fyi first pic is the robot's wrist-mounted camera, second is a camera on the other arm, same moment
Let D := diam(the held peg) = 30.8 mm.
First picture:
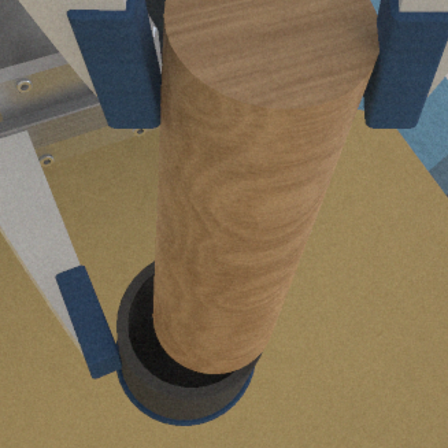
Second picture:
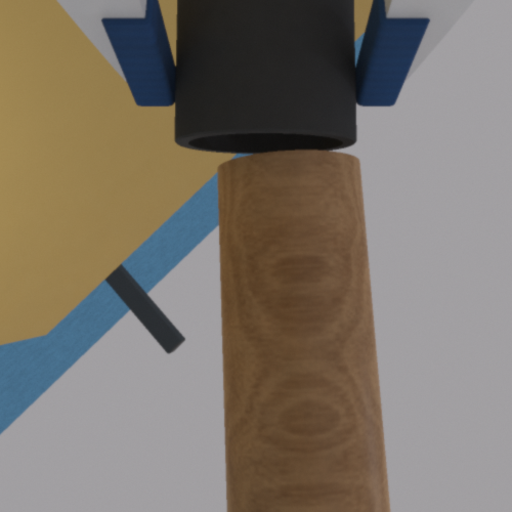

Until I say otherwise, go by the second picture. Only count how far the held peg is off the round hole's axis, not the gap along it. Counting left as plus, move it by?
4.9 mm
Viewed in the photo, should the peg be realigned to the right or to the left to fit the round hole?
Left
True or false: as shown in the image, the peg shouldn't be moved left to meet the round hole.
False
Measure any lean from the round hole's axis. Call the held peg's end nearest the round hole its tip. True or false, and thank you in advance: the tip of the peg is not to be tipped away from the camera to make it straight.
True
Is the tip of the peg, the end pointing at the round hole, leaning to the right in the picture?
No
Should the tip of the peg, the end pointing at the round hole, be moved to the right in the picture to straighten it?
Yes
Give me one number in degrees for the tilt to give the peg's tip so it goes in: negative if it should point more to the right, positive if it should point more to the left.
-2.8°
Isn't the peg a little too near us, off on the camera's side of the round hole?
No
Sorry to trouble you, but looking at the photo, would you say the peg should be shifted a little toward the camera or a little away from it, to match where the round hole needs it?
toward
